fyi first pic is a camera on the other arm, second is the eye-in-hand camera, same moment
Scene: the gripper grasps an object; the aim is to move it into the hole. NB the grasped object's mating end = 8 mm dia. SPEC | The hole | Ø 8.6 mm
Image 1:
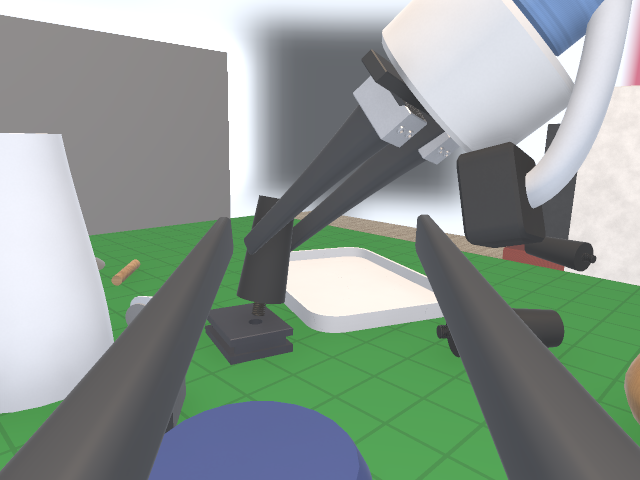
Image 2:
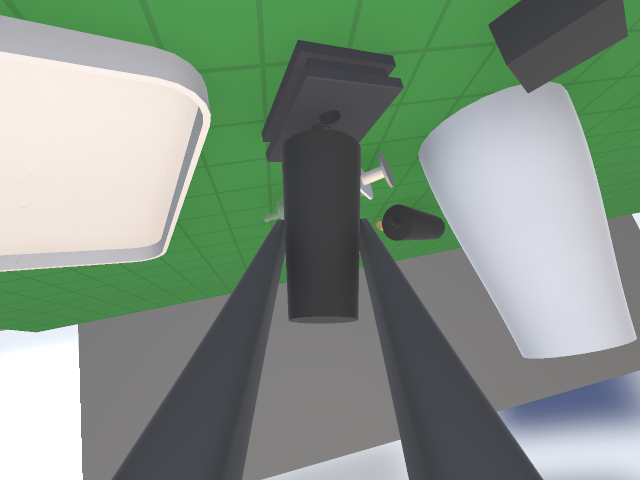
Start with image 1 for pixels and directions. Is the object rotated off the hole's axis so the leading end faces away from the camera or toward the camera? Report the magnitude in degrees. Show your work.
If it were straight, the object would be seen about 69° from end-on
It's seen about 76° from end-on
Its back end leans 76 - 69 = 7° away from the camera, so its leading end points toward the camera
Answer: Toward, 7°
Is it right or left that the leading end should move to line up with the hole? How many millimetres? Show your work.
Leading end at (257, 314), hole at (255, 321)
Gap along the axis ≈ 2.9 mm
Pushed straight in, it lands at (257, 318)
Its miss has a component of 2.4 px right
Scale that way ≈ 1.69 px/mm
Offset = 2.4 / 1.69 = 1.4 mm
Answer: Left, 1.4 mm
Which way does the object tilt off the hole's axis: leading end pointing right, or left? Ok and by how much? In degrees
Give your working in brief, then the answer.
Leading end at (257, 314)
50 mm back along its center line: (271, 232)
If it were straight, that would be at (257, 232)
The difference has a component of 14.8 px right
At about 1.72 px/mm, that's 14.8 / 1.72 = 8.6 mm
Its back end leans asin(8.6 / 50) = 10° that way, so its leading end points left
Answer: Left, 10°
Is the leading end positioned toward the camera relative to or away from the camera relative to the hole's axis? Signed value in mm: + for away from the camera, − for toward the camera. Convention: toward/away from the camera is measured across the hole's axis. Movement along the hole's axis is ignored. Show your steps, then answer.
Image 1: leading end at (257, 314), hole at (255, 321)
Image 2: leading end at (320, 129), hole at (329, 117)
Let g be the gap along the axis, d the offset away from image 1's camera, and s the offset to the right in image 1
s ≈ 1.4 mm
In image 1 it looks 4.3 mm out along the axis: 0.93 g + 0.37 d = 4.3
In image 2 it looks -4.3 mm across the axis (right is positive): -0.81 d - 0.58 s = -4.3
Solving: g = 2.9 mm, d = 4.3 mm
Answer: +4.3
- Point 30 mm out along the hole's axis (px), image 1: (255, 272)
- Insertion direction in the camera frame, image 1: [-0.02, 0.98, 0.22]
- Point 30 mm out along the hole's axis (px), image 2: (349, 189)
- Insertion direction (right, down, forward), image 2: [-0.22, -0.94, 0.28]
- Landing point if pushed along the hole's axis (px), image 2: (319, 122)
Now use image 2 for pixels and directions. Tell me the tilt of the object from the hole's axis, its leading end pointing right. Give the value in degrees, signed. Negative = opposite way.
+12
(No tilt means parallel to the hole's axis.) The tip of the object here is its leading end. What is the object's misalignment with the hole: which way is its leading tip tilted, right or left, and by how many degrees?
Right, 12 degrees
